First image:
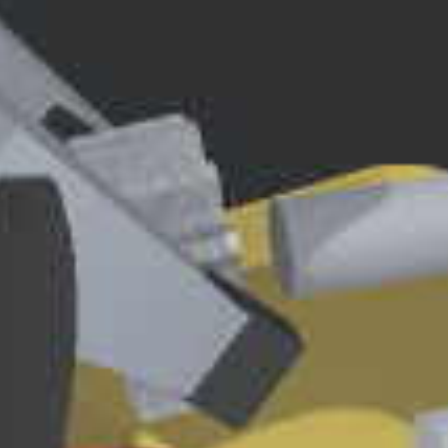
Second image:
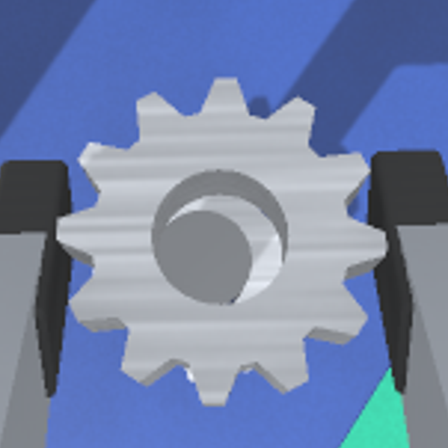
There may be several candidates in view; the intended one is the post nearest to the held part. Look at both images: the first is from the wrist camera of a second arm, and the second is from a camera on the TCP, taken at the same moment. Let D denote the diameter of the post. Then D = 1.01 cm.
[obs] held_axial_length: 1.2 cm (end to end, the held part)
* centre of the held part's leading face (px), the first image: (217, 252)
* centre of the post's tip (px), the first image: (280, 248)
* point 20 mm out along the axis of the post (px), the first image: (82, 279)
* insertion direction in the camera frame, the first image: [0.94, -0.15, 0.30]
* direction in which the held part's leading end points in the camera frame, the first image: [0.93, -0.25, 0.27]
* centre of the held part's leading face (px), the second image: (220, 255)
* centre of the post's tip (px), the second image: (202, 259)
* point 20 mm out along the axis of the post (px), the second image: (202, 250)
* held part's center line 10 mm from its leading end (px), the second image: (219, 239)
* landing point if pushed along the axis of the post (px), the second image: (219, 258)
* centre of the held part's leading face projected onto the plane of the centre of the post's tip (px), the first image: (276, 243)
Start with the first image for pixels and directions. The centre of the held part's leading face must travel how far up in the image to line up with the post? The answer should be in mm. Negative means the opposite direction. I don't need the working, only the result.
-0.6
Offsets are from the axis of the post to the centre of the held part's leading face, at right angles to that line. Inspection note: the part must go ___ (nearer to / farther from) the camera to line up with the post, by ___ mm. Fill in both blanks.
Nearer to, 1.7 mm
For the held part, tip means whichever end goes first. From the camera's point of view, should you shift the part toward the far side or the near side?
The near side
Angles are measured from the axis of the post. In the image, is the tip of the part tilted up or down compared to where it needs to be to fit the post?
up
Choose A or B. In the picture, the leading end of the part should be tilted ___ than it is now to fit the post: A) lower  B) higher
A
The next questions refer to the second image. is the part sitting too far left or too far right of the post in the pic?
too far right
